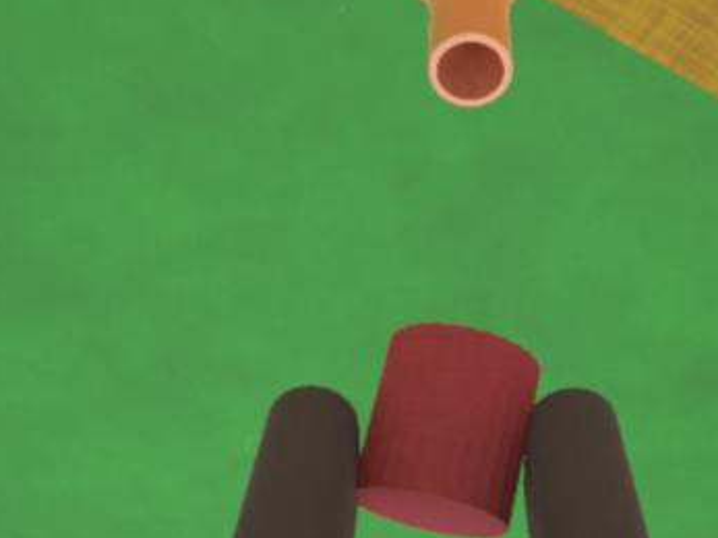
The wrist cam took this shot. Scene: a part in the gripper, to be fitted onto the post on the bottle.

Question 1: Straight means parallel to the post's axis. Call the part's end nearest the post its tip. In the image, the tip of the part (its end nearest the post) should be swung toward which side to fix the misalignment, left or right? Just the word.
left
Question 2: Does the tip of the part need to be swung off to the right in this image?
No.
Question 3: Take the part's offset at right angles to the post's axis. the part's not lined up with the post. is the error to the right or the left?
to the left
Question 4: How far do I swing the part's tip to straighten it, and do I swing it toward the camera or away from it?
20°, away from the camera
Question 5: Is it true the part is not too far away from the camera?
No
